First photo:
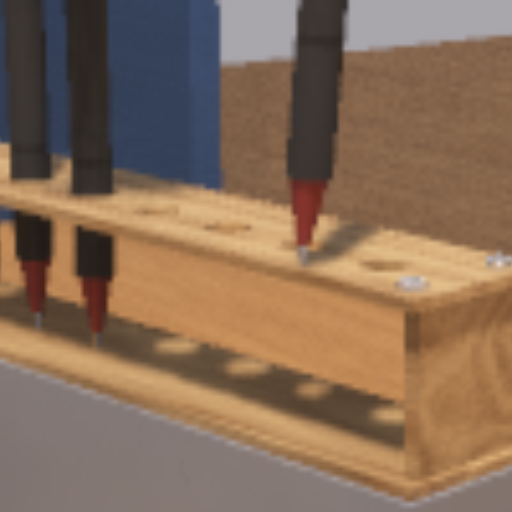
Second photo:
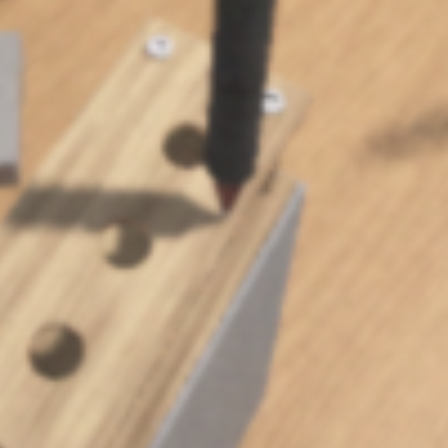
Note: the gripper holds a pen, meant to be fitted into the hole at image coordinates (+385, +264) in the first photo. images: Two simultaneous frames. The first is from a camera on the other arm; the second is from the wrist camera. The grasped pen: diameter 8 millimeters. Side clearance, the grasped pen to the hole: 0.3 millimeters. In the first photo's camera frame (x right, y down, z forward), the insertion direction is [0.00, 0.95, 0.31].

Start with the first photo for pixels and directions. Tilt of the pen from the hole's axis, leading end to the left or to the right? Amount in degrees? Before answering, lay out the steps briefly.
Leading end at (301, 266)
30 mm back along its center line: (315, 91)
If it were straight, that would be at (301, 89)
The difference has a component of 15.0 px to the right
At about 6.08 px/mm, that's 15.0 / 6.08 = 2.5 mm
Its top leans asin(2.5 / 30) = 5° that way, so its leading end points to the left
=> 5° left

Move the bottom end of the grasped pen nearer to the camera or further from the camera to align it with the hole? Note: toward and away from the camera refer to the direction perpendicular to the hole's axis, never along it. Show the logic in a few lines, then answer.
The first photo: leading end at (301, 266), hole at (385, 264)
The second photo: leading end at (225, 218), hole at (186, 145)
Let g be the gap along the axis, d the offset away from the first photo's camera, and s the offset to the right in the first photo
s ≈ -14.2 mm
In the first photo it looks -0.5 mm out along the axis: 0.97 g + 0.24 d + 0.01 s = -0.5
In the second photo it looks 6.4 mm across the axis (right is positive): -0.96 d - 0.29 s = 6.4
Solving: g = 0.2 mm, d = -2.4 mm
=> Further
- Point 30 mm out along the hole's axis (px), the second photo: (189, 45)
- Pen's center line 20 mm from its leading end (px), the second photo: (232, 147)
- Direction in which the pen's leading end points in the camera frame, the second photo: [0.04, 0.68, 0.73]
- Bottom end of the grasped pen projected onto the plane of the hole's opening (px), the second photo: (225, 219)
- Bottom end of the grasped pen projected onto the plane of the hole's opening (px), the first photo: (301, 267)

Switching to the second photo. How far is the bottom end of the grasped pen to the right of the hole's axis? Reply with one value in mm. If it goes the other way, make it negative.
6.9

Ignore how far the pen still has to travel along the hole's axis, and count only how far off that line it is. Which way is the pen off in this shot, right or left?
It's off to the right.
